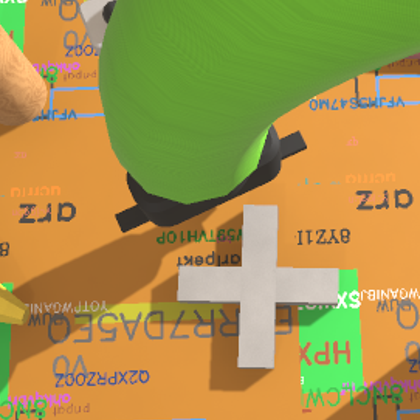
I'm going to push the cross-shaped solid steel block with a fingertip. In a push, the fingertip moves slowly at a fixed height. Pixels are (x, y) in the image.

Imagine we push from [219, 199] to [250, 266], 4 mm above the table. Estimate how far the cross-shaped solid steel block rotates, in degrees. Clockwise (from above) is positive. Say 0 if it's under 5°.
11
